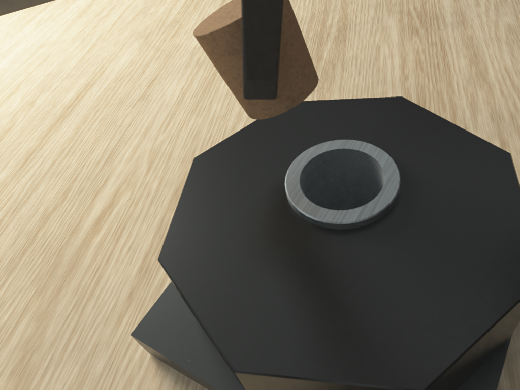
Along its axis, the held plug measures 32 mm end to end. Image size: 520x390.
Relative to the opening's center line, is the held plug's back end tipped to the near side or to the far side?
Far side
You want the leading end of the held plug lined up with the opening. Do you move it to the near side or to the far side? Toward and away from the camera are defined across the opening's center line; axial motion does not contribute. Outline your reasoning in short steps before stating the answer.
Leading end at (282, 95), opening at (341, 177)
Gap along the axis ≈ 27.0 mm
Pushed straight in, it lands at (291, 152)
Its miss has a component of 31.3 px to the far side
Scale that way ≈ 1.91 px/mm
Offset = 31.3 / 1.91 = 16.4 mm
=> Near side
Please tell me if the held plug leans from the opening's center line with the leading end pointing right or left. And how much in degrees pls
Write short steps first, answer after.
Leading end at (282, 95)
30 mm back along its center line: (239, 13)
If it were straight, that would be at (267, 11)
The difference has a component of 29.9 px left
At about 3.34 px/mm, that's 29.9 / 3.34 = 9.0 mm
Its back end leans asin(9.0 / 30) = 17° that way, so its leading end points right
=> Right, 17°
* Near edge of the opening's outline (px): (346, 209)
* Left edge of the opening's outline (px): (299, 182)
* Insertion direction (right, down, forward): [0.18, 0.65, 0.74]
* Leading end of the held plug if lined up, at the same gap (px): (337, 119)
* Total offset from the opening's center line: 23.6 mm
